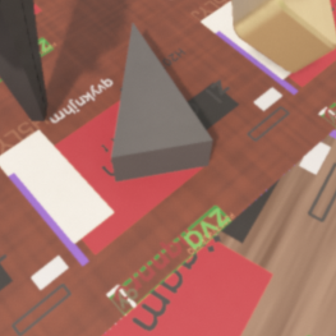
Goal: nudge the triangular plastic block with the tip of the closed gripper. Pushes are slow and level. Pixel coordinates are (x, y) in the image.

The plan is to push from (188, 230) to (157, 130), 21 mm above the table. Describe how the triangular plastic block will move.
It slides along with almost no turn.
